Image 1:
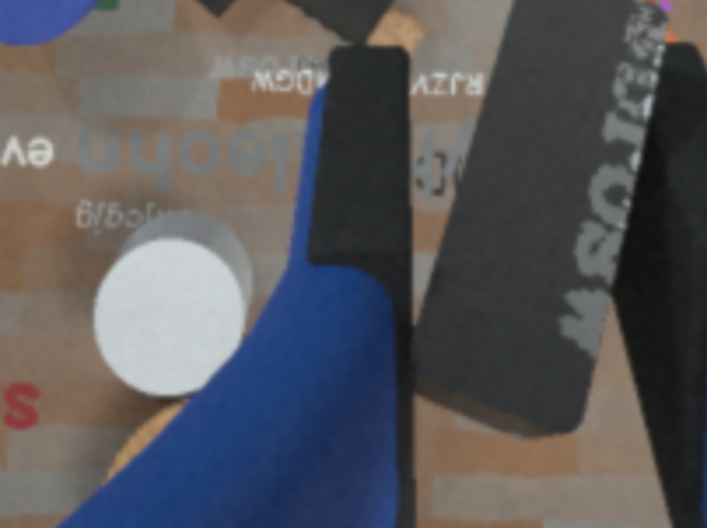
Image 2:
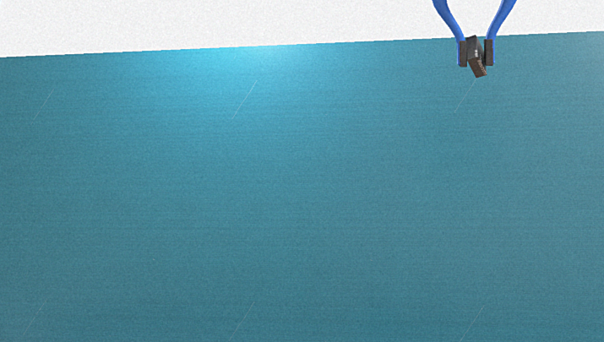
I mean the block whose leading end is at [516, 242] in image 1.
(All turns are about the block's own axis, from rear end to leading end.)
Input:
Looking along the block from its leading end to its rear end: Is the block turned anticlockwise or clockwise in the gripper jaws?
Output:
Anticlockwise

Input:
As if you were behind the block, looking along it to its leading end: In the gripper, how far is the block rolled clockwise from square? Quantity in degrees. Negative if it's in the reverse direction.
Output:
20

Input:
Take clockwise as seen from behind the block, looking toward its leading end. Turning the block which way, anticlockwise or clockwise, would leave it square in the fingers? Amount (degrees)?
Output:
20° anticlockwise

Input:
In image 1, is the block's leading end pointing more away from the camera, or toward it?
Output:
Away

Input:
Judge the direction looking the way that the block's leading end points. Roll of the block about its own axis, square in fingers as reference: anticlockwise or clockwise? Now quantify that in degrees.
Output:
20° clockwise
